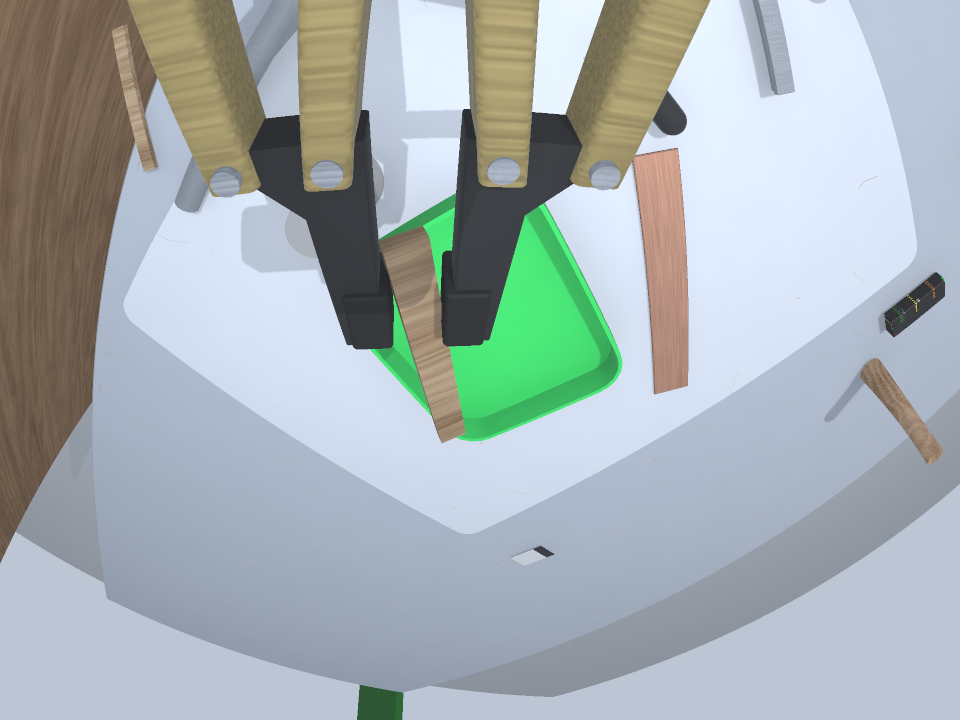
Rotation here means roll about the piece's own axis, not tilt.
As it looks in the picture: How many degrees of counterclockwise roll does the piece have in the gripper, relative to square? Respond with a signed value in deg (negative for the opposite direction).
19
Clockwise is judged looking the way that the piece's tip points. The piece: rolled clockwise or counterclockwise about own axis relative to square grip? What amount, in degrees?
19 deg counterclockwise
